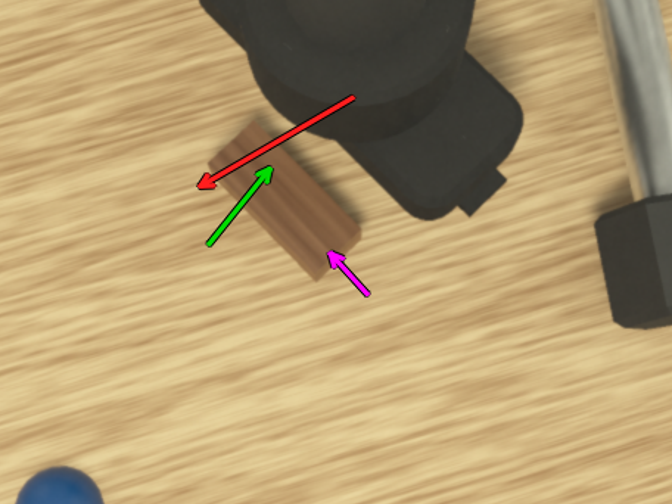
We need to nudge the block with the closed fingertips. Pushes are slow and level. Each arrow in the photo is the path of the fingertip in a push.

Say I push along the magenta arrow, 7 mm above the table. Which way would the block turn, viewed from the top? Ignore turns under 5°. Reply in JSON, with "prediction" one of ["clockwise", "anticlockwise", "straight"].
{"prediction": "straight"}
